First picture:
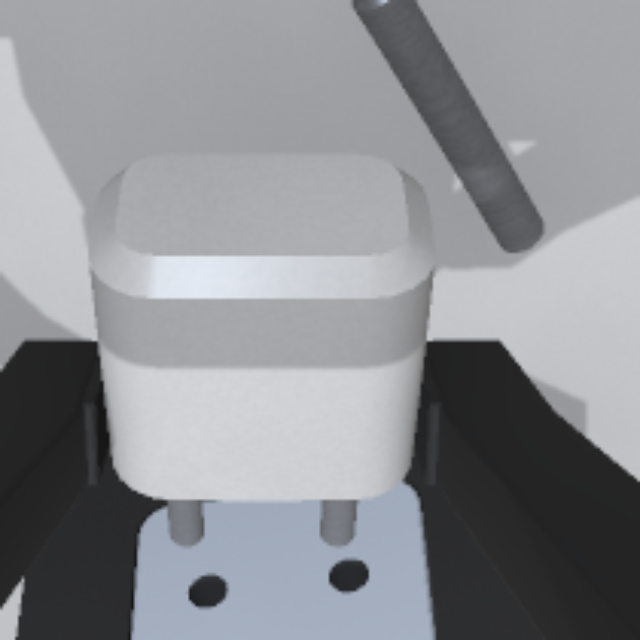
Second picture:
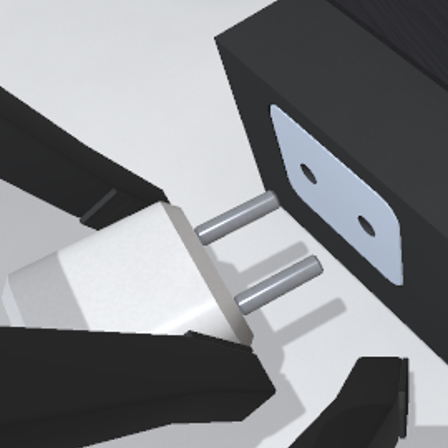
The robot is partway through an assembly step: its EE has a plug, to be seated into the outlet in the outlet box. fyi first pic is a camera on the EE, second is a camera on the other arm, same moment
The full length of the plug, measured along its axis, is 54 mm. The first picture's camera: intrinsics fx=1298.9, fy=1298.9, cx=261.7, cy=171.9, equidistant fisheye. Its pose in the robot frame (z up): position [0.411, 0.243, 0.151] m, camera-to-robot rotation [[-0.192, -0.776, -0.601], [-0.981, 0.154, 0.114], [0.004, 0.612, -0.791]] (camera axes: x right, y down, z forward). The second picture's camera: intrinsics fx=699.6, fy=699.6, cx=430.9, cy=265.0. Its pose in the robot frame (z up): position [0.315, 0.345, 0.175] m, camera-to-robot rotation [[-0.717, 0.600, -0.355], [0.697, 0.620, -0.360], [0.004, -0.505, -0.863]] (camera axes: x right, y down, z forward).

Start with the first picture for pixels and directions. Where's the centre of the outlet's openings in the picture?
(277,583)
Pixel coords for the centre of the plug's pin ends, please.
(262,535)
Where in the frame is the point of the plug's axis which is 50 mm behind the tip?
(262,231)
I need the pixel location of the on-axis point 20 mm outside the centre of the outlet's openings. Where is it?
(247,493)
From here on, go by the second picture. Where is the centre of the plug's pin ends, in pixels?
(297,229)
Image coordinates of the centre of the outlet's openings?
(336,199)
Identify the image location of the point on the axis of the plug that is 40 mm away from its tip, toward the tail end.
(112,326)
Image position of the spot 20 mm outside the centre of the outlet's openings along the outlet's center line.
(261,255)
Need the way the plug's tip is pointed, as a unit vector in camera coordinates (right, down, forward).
[0.84, -0.48, 0.26]
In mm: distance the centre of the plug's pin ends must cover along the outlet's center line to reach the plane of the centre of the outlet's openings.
10.8 mm
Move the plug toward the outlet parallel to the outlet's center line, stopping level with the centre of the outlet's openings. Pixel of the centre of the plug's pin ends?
(337,200)
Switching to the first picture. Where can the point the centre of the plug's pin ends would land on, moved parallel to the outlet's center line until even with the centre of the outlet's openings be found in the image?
(277,582)
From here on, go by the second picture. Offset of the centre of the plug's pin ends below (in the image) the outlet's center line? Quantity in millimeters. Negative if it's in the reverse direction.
0.1
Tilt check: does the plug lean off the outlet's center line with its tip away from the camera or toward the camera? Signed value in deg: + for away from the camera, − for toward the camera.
-7
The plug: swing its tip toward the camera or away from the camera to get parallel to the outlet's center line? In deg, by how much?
away, 7°
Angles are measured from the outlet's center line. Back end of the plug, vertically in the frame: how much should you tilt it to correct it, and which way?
9°, down
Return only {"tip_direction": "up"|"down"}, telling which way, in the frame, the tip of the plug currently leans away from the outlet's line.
{"tip_direction": "down"}
